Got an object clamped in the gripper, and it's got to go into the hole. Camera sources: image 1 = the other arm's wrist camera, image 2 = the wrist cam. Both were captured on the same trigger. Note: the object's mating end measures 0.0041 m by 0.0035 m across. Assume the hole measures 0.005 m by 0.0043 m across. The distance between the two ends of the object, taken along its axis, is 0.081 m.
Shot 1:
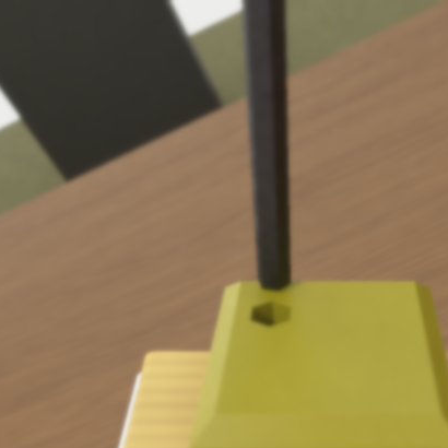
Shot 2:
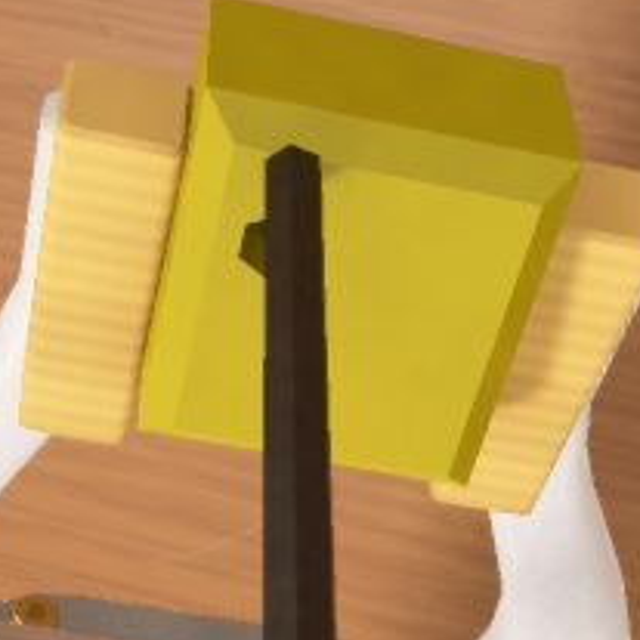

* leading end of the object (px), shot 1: (274, 282)
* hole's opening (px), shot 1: (270, 313)
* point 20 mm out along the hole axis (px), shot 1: (259, 134)
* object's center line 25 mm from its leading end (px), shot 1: (265, 62)
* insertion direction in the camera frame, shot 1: [0.00, 0.81, 0.59]
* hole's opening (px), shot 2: (273, 247)
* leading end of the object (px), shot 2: (293, 169)
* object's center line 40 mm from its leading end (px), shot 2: (300, 624)
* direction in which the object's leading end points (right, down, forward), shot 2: [0.00, -0.76, 0.65]
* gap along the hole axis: 0.3 mm
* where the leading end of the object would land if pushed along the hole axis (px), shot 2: (293, 167)
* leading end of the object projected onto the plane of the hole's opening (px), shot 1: (274, 284)

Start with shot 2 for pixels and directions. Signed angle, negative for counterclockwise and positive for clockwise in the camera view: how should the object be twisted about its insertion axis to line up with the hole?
18°

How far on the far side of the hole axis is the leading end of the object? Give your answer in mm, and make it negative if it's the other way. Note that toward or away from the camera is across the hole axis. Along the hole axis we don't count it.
-5.7

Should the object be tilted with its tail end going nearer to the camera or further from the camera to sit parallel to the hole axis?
nearer

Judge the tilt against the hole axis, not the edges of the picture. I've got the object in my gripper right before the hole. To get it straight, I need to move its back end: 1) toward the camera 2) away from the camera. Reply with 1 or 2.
1

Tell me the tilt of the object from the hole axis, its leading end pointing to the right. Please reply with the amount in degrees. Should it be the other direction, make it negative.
0

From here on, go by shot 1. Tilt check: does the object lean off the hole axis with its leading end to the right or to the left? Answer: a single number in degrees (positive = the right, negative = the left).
-1

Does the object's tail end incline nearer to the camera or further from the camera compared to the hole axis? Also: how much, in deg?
nearer, 4 degrees

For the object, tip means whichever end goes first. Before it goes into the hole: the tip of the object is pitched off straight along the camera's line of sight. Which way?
Away from the lens
